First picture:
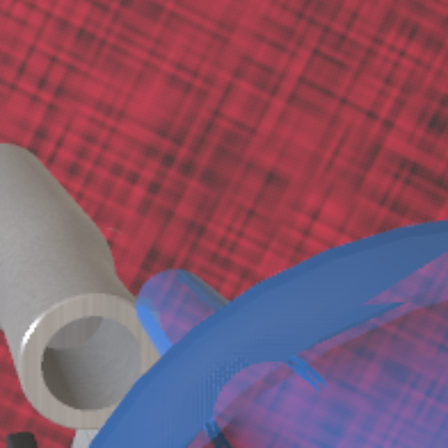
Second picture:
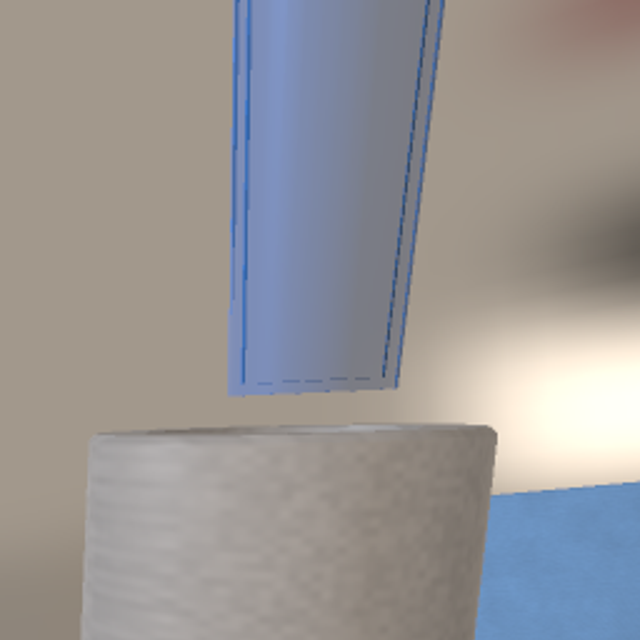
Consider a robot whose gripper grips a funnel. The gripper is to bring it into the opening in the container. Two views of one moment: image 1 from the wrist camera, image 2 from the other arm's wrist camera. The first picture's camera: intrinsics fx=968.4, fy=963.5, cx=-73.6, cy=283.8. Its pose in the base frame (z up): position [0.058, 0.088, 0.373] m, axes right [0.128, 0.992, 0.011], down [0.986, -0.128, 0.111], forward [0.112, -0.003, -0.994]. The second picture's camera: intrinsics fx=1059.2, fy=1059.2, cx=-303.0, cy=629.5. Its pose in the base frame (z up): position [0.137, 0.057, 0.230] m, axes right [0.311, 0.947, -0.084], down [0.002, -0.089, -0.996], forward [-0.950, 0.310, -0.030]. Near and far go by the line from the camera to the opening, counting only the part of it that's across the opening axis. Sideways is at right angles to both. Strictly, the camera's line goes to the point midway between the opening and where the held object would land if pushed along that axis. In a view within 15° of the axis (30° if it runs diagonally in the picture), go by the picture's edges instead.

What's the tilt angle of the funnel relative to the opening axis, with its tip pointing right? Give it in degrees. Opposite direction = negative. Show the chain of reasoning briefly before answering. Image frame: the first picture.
Tip at (172, 304)
30 mm back along its center line: (245, 386)
If it were straight, that would be at (248, 388)
The difference has a component of 3.2 px left
At about 9.13 px/mm, that's 3.2 / 9.13 = 0.4 mm
Its tail end leans asin(0.4 / 30) = 1° that way, so its tip points right
Answer: 1
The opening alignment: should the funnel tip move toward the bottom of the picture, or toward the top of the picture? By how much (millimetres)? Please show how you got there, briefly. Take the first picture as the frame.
Tip at (172, 304), opening at (91, 364)
Gap along the axis ≈ 2.1 mm
Pushed straight in, it lands at (168, 300)
Its miss has a component of 63.6 px toward the top of the picture
Scale that way ≈ 6.65 px/mm
Offset = 63.6 / 6.65 = 9.6 mm
Answer: 9.6 mm down
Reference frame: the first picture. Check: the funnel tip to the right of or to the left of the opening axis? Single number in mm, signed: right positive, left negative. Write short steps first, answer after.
Tip at (172, 304), opening at (91, 364)
Gap along the axis ≈ 2.1 mm
Pushed straight in, it lands at (168, 300)
Its miss has a component of 72.9 px right
Scale that way ≈ 7.02 px/mm
Offset = 72.9 / 7.02 = 10.4 mm
Answer: 10.4
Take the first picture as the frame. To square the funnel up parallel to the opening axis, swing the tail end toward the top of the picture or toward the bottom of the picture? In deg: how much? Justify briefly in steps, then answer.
Tip at (172, 304)
30 mm back along its center line: (245, 386)
If it were straight, that would be at (248, 388)
The difference has a component of 1.3 px toward the top of the picture
At about 8.56 px/mm, that's 1.3 / 8.56 = 0.2 mm
Its tail end leans asin(0.2 / 30) = 0° that way
Answer: 0 degrees
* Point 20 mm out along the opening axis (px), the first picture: (123, 422)
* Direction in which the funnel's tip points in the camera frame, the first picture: [-0.02, -0.28, 0.96]
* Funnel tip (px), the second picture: (310, 392)
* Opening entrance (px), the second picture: (277, 429)
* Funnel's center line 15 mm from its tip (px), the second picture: (325, 162)
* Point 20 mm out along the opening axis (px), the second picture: (304, 64)
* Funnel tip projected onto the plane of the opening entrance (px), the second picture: (307, 423)
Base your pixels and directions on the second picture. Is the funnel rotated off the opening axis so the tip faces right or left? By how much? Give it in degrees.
1 degree right
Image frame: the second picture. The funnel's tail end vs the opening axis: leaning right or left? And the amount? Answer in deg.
1 degree left
